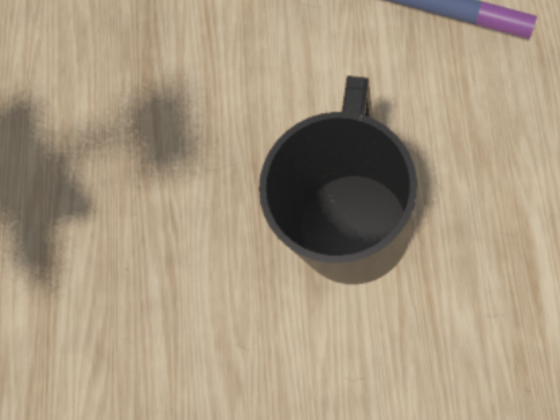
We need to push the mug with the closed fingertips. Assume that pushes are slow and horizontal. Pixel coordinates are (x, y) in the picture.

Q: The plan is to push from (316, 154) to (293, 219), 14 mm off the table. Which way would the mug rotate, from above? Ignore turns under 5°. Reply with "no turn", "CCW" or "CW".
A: CCW
